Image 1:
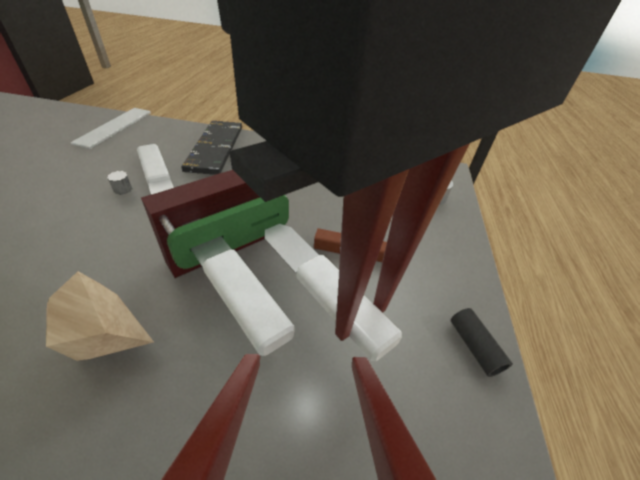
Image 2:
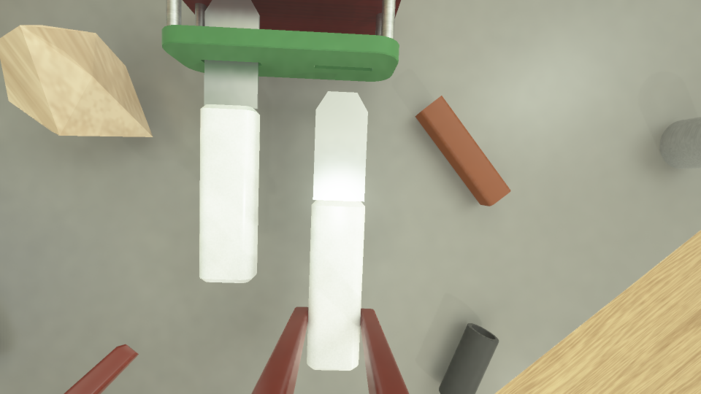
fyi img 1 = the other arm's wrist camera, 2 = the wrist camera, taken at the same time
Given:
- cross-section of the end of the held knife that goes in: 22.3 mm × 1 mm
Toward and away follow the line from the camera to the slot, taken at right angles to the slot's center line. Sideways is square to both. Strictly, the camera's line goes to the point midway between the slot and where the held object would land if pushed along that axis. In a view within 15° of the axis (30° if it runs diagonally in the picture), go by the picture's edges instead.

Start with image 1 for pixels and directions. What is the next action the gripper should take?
It's lined up and straight, so slide it straight in.
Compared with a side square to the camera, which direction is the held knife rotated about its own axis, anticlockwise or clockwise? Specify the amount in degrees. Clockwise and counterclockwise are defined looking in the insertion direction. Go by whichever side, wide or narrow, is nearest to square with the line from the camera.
30 degrees clockwise
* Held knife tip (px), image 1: [272, 227]
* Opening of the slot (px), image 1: [265, 219]
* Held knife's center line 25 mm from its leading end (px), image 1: [291, 246]
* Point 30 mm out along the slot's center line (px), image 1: [287, 242]
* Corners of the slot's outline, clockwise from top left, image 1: [251, 223], [279, 212], [279, 216], [251, 227]
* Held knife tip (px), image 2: [342, 92]
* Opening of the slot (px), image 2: [343, 68]
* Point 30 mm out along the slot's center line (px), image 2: [340, 139]
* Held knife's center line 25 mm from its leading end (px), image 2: [340, 151]
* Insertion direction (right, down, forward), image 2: [0.04, -1.00, -0.07]
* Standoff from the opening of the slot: 9.9 mm
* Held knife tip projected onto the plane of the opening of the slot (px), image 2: [343, 68]
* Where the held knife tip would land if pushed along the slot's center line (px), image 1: [265, 219]
